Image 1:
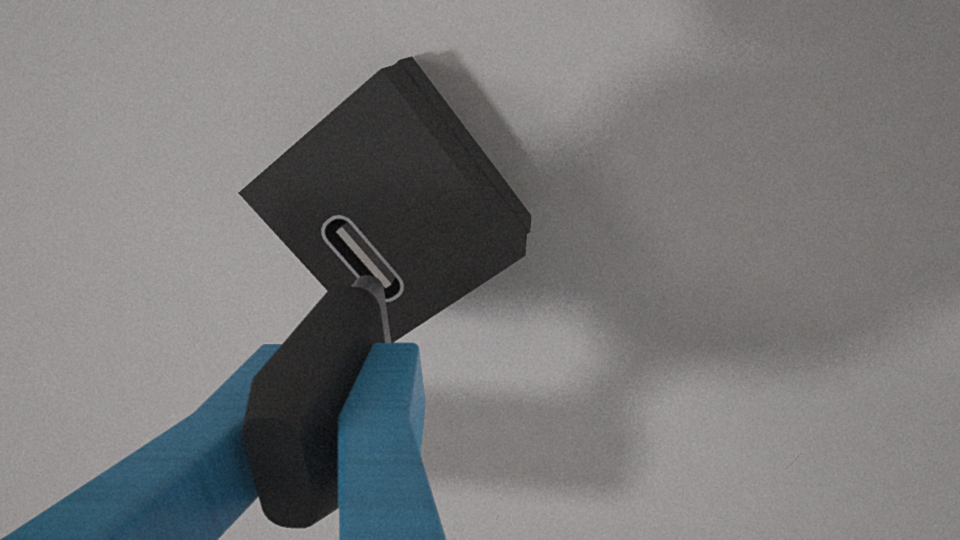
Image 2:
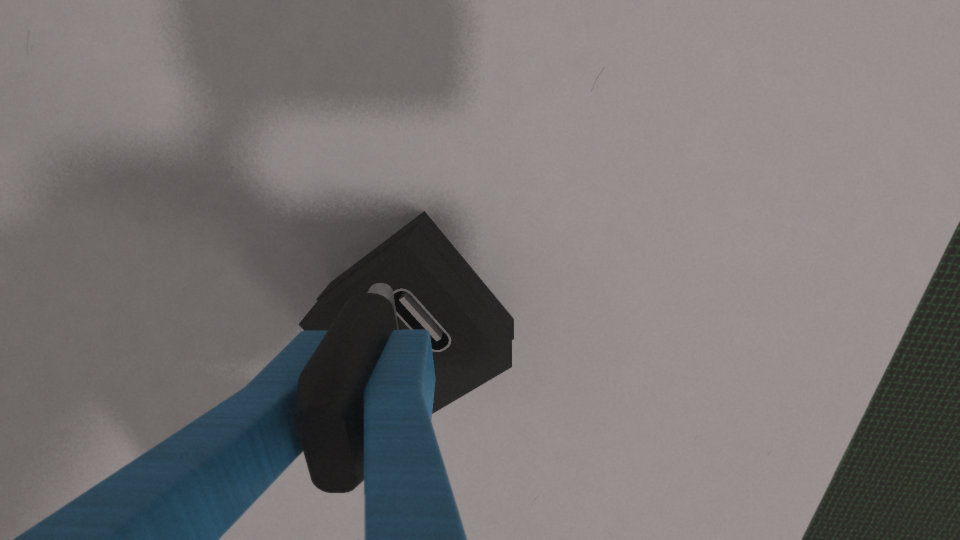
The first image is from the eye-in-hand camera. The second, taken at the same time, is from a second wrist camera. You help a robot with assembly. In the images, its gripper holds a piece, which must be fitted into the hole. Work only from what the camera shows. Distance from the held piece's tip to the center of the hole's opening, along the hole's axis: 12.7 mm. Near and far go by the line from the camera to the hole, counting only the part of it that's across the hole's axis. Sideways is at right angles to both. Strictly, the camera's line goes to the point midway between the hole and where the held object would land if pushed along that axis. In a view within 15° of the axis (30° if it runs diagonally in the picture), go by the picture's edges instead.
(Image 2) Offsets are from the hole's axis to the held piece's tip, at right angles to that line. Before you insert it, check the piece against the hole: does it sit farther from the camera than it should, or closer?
Closer
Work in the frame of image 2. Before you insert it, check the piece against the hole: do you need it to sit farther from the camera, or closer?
Farther
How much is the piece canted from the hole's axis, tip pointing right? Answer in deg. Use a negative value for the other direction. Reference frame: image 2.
-1.3
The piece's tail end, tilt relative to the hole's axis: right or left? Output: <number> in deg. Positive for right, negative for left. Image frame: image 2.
1.3
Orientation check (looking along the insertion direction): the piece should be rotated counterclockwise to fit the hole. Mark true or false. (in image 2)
True
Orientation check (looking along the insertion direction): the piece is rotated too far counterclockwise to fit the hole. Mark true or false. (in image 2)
False
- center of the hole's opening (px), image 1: (363, 259)
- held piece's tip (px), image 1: (374, 321)
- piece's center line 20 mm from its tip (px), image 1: (338, 381)
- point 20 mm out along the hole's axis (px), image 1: (330, 302)
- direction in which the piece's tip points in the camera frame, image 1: [0.12, -0.39, 0.91]
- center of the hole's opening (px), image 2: (419, 321)
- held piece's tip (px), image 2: (385, 320)
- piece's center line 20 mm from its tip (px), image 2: (363, 370)
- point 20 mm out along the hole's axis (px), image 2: (404, 365)
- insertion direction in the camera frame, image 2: [0.06, -0.40, 0.91]
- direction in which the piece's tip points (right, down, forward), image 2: [0.04, -0.41, 0.91]
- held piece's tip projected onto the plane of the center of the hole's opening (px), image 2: (397, 295)
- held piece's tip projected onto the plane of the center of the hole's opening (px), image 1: (390, 293)
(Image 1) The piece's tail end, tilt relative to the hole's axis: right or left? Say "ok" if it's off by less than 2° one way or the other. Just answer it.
ok
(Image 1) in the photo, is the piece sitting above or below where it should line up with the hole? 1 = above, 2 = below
2
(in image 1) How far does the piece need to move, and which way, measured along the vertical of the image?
7.4 mm toward the top
